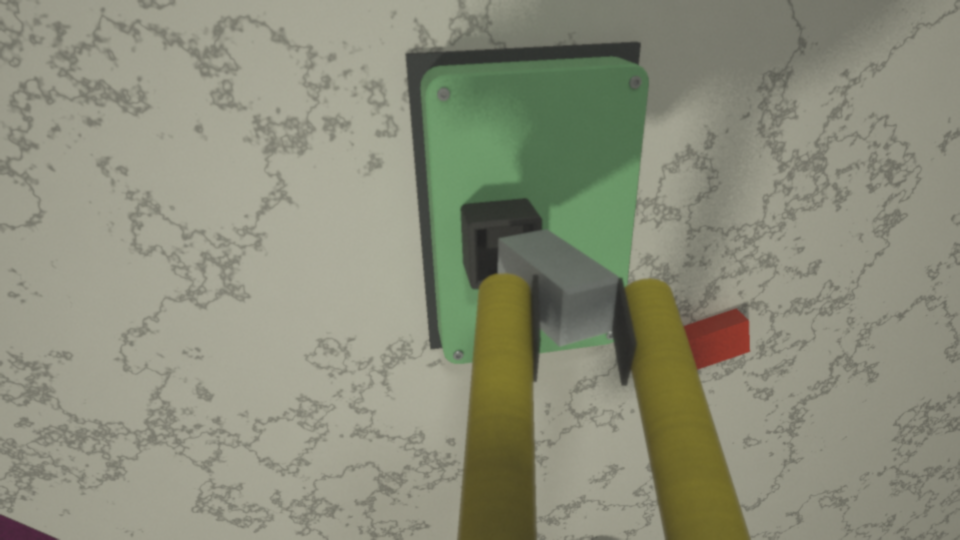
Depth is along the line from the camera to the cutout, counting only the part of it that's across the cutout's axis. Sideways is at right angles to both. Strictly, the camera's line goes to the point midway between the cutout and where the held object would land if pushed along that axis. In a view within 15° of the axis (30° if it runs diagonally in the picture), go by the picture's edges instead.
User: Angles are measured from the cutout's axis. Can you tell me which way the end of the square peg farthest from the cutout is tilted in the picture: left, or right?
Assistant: Right

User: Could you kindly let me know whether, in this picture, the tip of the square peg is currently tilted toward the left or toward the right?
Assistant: The tip is tilted toward the left.

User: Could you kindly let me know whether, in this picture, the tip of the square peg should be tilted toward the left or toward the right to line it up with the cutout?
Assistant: The tip should be tilted toward the right.

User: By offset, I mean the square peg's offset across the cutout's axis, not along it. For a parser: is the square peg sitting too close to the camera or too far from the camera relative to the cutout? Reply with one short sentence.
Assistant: It is too close to the camera.

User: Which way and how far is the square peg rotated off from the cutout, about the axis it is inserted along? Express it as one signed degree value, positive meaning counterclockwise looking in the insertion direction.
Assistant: -2.0°

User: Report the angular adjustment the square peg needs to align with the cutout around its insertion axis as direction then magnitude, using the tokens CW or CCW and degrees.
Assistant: CCW 2.0

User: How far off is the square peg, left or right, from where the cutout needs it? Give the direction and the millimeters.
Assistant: 4 mm right

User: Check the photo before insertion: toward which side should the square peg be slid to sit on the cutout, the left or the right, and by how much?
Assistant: The left, 4 mm
